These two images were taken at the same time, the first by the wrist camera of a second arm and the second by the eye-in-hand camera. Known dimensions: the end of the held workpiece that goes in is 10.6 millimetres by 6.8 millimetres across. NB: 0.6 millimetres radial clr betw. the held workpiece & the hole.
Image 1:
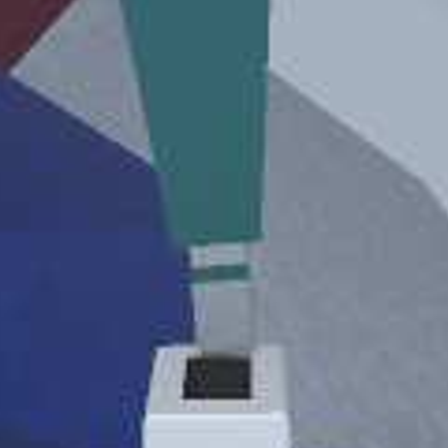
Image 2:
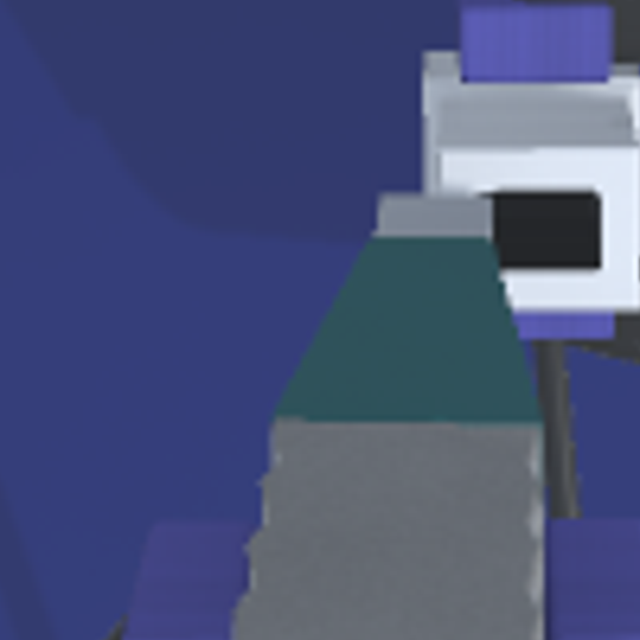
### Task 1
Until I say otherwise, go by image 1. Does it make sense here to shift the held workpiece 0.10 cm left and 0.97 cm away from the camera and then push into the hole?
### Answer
No. That move goes the wrong way. Swing the held workpiece's rear end 4° right, pivoting on its leading end. Move the held workpiece 0.10 cm left and 0.97 cm toward the camera. Then slide it straight in.
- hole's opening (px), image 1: (218, 377)
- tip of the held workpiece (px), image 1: (226, 335)
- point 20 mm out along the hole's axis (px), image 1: (216, 203)
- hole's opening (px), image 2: (539, 230)
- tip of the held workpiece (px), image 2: (437, 228)
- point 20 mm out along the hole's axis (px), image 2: (547, 327)
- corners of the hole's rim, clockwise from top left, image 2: (477, 190), (600, 189), (601, 271), (478, 272)
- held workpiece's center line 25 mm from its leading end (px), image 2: (423, 373)
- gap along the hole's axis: 0.12 cm
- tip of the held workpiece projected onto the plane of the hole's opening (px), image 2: (437, 223)
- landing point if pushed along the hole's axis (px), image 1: (226, 344)
